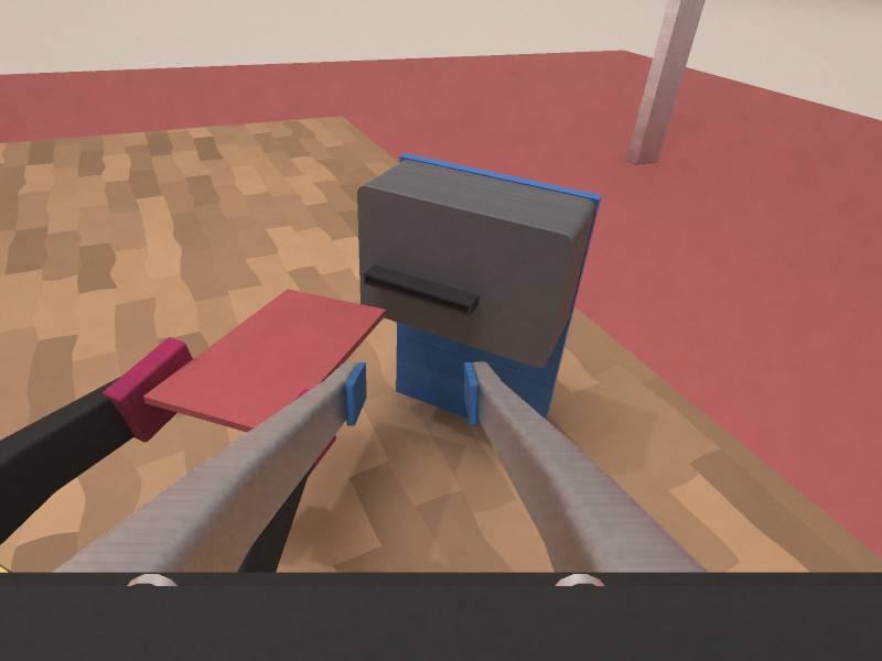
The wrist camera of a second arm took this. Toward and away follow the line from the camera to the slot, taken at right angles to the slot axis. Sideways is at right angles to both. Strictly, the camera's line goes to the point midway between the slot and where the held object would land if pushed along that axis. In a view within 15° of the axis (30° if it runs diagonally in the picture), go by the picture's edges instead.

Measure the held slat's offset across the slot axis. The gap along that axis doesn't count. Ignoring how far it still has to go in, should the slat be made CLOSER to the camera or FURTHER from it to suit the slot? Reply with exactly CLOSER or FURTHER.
CLOSER

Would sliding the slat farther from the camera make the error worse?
Yes

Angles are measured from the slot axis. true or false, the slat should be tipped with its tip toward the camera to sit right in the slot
true

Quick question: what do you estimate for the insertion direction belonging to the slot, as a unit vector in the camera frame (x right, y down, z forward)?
[0.43, -0.52, 0.74]

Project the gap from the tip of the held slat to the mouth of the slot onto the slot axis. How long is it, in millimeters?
8 mm

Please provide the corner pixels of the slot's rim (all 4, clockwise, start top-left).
[366, 276], [468, 307], [467, 313], [366, 282]

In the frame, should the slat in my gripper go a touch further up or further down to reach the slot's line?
down

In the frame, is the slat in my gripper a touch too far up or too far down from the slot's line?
up

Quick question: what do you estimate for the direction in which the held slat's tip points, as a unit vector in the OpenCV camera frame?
[0.31, -0.46, 0.83]

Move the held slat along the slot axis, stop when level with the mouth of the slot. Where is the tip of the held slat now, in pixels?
[344, 294]

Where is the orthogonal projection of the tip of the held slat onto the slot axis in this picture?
[407, 302]

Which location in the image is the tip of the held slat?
[335, 301]

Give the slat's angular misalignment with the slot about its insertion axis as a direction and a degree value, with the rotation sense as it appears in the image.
anticlockwise 2 deg

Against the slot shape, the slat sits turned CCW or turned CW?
CCW

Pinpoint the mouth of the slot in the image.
[415, 294]

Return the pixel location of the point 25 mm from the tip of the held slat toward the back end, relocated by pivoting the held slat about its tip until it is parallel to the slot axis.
[305, 327]
